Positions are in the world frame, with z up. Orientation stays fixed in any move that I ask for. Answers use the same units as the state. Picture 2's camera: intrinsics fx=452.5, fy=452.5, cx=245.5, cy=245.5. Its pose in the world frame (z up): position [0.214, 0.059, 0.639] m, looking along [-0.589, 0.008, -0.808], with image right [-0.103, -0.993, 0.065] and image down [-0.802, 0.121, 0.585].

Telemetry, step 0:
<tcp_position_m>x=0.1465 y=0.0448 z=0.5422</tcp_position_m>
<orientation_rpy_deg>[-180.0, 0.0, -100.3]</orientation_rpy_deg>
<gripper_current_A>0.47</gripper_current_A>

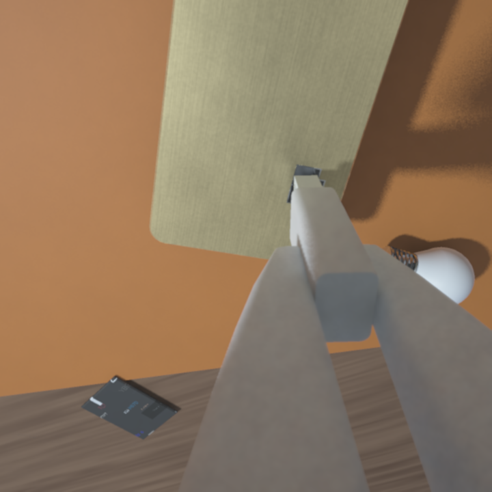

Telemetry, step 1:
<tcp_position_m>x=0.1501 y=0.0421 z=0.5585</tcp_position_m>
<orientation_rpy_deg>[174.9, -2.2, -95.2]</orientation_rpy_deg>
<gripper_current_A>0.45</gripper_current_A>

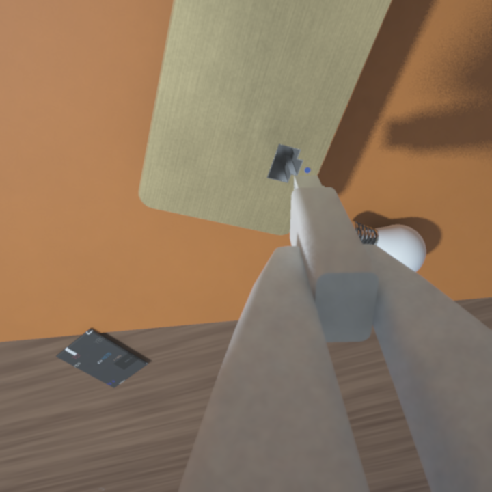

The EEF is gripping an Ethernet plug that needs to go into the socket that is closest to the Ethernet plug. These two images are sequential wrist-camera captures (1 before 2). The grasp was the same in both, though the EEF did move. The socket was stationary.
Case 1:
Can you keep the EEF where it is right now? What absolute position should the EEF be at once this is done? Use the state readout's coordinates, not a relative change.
x=0.1501 y=0.0421 z=0.5585
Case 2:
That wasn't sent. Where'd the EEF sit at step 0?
x=0.1465 y=0.0448 z=0.5422
